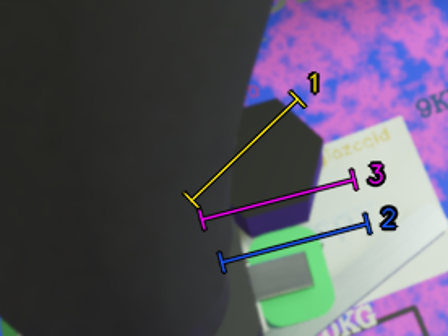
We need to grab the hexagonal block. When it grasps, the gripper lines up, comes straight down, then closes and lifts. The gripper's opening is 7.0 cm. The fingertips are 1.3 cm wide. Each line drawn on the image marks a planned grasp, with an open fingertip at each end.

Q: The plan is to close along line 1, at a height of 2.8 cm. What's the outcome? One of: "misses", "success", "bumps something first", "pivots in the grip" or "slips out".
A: success
